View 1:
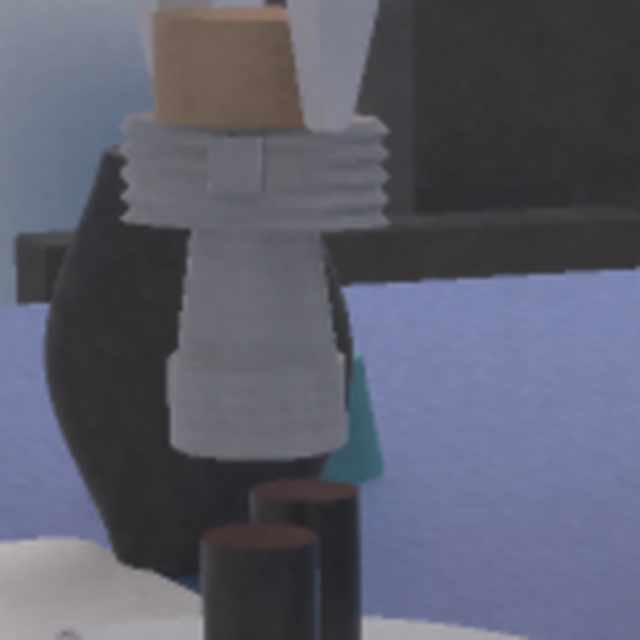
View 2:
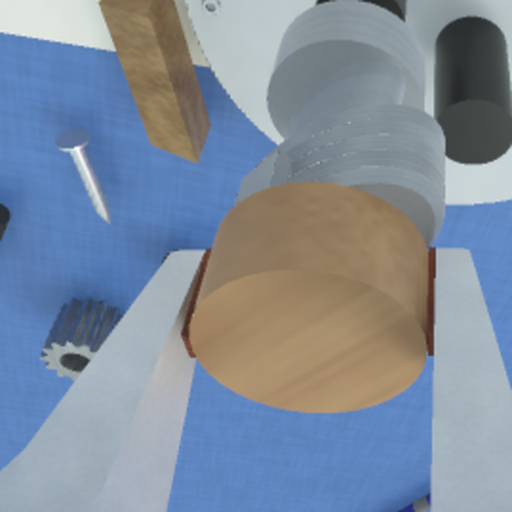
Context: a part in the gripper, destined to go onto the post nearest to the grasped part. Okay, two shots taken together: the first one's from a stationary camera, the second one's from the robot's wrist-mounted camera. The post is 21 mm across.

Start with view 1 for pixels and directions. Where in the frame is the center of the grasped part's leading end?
(258, 443)

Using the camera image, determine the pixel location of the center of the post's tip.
(259, 536)

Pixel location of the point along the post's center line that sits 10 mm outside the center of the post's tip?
(258, 481)

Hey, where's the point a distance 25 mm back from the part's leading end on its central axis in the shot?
(256, 301)

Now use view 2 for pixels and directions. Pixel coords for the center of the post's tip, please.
(358, 24)

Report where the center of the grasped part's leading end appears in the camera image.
(352, 66)

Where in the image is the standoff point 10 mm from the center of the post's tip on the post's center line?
(355, 48)

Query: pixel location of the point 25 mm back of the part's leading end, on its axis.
(341, 139)

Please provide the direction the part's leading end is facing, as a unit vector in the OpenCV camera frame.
[0.00, -0.70, 0.71]

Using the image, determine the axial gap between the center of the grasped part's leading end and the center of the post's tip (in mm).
17

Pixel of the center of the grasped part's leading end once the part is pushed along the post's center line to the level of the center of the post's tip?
(358, 24)

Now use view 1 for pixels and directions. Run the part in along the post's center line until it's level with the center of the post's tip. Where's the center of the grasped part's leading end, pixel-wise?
(259, 536)
